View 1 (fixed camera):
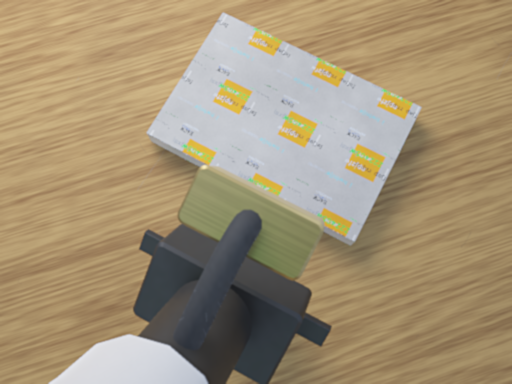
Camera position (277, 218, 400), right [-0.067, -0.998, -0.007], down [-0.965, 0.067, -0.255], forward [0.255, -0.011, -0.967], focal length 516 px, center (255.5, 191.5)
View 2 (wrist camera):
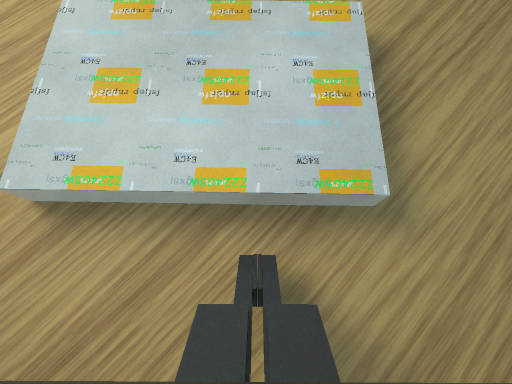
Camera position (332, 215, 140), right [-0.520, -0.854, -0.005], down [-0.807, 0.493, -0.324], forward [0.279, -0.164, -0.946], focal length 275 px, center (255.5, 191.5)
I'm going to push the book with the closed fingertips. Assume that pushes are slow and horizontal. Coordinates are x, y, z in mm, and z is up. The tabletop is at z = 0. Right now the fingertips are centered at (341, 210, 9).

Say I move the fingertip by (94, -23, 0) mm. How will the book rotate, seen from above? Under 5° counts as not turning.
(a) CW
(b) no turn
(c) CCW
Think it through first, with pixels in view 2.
The push goes from (257, 262) to (206, 96).
In view 2, it goes mostly up.
The center of mass is at (206, 95).
The push's line passes through the center of mass.
Pushing up, through the center of mass, slides it with almost no turn.
Answer: b
